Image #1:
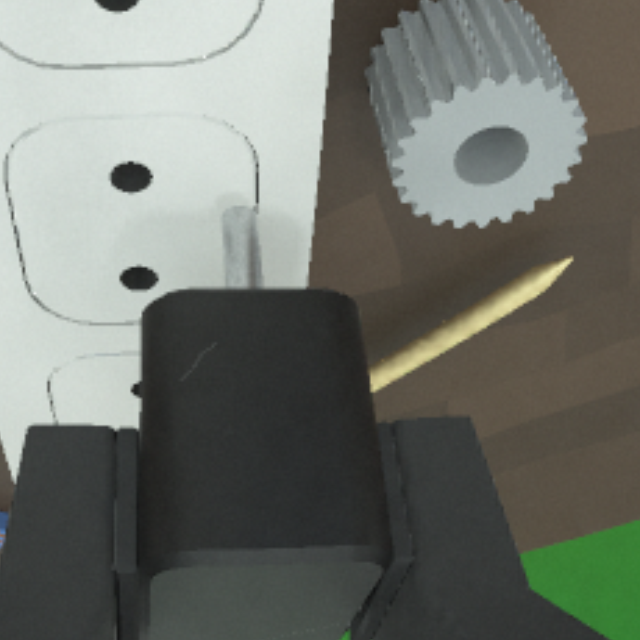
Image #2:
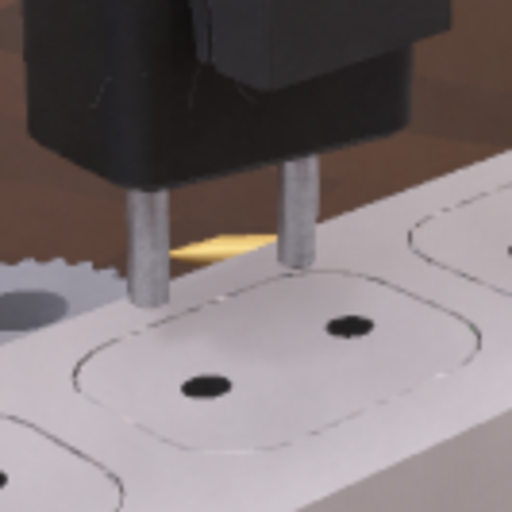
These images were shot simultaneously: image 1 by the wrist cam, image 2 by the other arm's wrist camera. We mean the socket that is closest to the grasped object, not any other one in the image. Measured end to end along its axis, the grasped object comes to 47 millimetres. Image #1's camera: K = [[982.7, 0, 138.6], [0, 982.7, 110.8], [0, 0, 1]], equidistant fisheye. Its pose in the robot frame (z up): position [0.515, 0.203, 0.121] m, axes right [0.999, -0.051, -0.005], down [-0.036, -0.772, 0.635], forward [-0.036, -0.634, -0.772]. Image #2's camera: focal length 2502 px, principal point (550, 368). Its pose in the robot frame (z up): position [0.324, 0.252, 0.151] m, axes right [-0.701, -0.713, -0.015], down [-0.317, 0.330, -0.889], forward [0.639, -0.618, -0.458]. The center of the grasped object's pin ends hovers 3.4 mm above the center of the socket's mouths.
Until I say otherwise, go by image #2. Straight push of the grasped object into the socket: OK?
No. Tilt the grasped object's tail end 4° left and 2° toward the camera, pivoting on its tip. Roll it 3° counterclockwise, as seen from its tail end. Shift the grasped object 5.2 mm right and 11.7 mm toward the camera. Then slide it straight in.

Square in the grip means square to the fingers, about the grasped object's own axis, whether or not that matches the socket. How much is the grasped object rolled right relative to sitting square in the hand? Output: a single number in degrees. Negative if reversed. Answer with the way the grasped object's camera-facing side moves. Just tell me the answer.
0
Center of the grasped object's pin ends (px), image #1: (233, 261)
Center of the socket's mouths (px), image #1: (135, 231)
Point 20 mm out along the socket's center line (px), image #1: (133, 355)
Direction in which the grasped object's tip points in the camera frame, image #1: [0.01, -0.69, 0.72]
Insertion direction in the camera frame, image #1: [0.01, -0.64, 0.77]
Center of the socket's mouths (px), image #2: (279, 356)
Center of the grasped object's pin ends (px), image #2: (224, 282)
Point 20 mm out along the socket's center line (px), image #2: (266, 178)
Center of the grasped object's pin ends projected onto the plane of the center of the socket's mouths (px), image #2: (226, 311)
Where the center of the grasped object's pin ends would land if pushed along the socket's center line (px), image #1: (231, 242)

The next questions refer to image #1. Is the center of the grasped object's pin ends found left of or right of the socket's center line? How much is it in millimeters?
Right, 12.5 mm

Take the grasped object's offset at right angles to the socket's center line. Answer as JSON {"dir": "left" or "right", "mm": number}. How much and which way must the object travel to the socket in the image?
{"dir": "left", "mm": 12.5}
